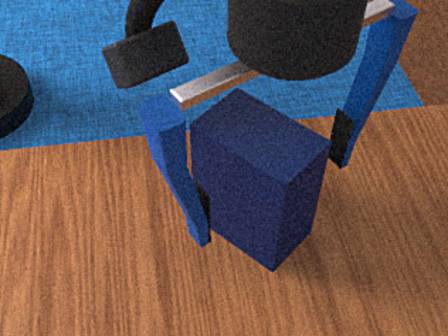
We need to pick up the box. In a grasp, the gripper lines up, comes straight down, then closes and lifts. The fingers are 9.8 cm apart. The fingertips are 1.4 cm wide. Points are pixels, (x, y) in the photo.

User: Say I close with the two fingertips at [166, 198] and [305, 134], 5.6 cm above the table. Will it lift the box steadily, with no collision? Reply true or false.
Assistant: true
